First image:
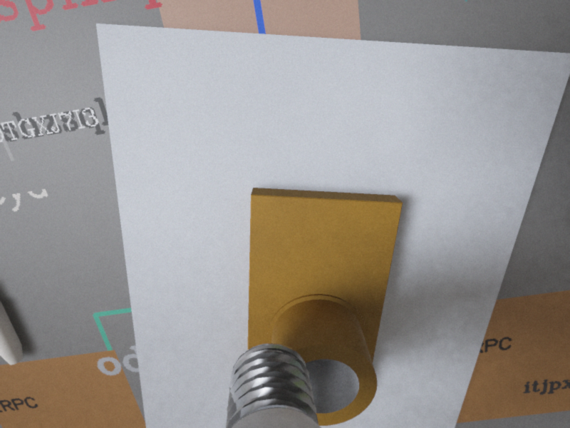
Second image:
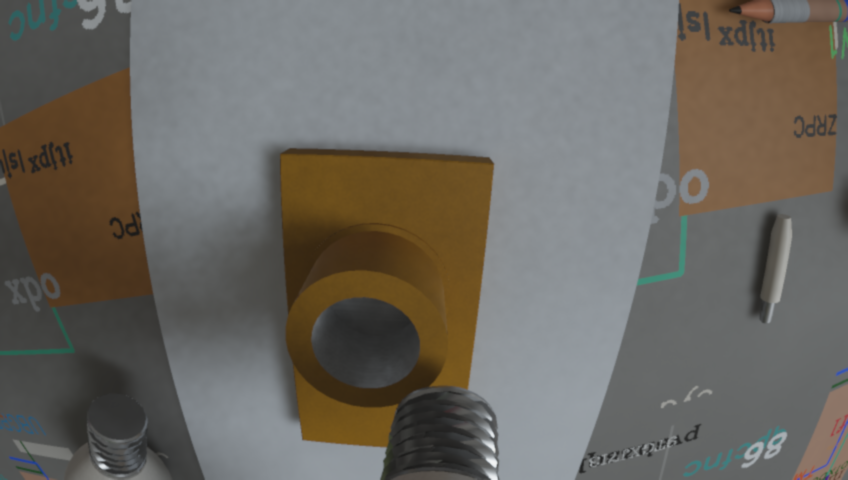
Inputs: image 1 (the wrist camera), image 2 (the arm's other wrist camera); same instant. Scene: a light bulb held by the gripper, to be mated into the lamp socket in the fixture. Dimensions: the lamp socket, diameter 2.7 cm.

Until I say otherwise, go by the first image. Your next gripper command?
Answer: Swing the light bulb's tail end 5° to the left and 4° away from the viewer, pivoting on its leading end. Move the light bulb 18.8 mm to the right and 17.1 mm away from the viewer. Then push it straight in.
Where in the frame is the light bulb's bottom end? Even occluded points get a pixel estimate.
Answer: (269, 373)
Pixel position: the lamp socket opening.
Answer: (323, 387)
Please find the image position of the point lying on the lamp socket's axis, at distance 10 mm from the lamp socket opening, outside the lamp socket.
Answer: (326, 411)
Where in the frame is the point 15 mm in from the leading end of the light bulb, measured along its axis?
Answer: (271, 411)
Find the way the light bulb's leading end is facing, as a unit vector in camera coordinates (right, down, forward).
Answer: [-0.09, -0.28, 0.96]
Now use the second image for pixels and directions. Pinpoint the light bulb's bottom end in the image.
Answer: (445, 420)
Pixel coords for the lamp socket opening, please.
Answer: (365, 345)
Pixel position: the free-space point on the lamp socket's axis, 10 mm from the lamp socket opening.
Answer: (360, 369)
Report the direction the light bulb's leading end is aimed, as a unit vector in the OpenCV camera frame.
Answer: [0.09, -0.41, 0.91]
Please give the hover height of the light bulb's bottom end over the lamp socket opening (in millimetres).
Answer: 9.3 mm
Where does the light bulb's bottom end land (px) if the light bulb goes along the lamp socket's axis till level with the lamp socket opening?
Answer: (443, 396)
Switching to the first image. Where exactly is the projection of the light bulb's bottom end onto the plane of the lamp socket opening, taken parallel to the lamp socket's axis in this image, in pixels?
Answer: (270, 353)
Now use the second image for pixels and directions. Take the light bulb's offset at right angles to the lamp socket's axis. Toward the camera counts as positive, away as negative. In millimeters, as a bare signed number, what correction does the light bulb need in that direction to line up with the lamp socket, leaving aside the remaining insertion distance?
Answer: 14.9
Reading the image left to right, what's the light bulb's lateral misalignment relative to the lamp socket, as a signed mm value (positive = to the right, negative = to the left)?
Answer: +20.6 mm
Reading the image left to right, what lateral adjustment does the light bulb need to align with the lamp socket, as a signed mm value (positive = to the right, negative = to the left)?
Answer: -20.6 mm
